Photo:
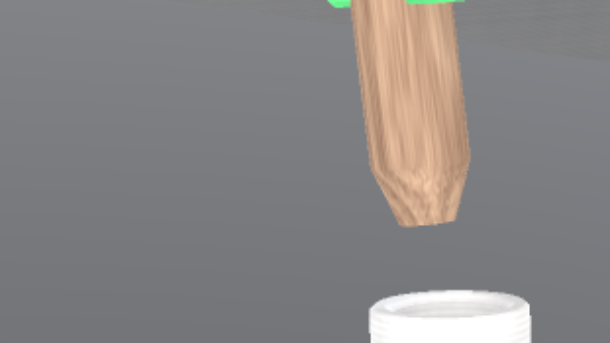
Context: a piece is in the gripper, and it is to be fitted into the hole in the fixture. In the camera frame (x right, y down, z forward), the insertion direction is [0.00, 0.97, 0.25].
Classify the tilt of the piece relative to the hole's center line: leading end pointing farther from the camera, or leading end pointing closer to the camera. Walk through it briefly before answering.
Leading end at (427, 222)
10 mm back along its center line: (414, 111)
If it were straight, that would be at (423, 111)
The difference has a component of 0.8 px farther from the camera
At about 1.33 px/mm, that's 0.8 / 1.33 = 0.6 mm
Its top leans asin(0.6 / 10) = 3° that way, so its leading end points closer to the camera
=> Closer
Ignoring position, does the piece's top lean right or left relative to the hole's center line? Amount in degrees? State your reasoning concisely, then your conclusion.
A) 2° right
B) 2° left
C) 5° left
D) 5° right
Leading end at (427, 222)
10 mm back along its center line: (414, 111)
If it were straight, that would be at (423, 111)
The difference has a component of 9.2 px left
At about 11.26 px/mm, that's 9.2 / 11.26 = 0.8 mm
Its top leans asin(0.8 / 10) = 5° that way, so its leading end points right
=> C
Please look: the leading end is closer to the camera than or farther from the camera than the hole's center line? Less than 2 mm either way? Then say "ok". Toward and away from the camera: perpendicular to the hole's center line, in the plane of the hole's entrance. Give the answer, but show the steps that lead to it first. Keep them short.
Leading end at (427, 222), hole at (449, 304)
Gap along the axis ≈ 6.6 mm
Pushed straight in, it lands at (430, 293)
Its miss has a component of 11.0 px farther from the camera
Scale that way ≈ 2.04 px/mm
Offset = 11.0 / 2.04 = 5.4 mm
=> Farther
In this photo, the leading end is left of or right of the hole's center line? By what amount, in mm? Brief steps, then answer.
Leading end at (427, 222), hole at (449, 304)
Gap along the axis ≈ 6.6 mm
Pushed straight in, it lands at (430, 293)
Its miss has a component of 19.1 px left
Scale that way ≈ 11.18 px/mm
Offset = 19.1 / 11.18 = 1.7 mm
=> Left, 1.7 mm
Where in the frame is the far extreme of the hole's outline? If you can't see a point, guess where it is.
(449, 293)
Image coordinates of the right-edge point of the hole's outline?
(506, 302)
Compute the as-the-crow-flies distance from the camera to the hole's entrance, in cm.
25.3 cm
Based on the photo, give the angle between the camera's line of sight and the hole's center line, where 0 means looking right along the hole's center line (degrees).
79°
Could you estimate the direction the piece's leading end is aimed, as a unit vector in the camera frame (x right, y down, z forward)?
[0.09, 0.97, 0.21]
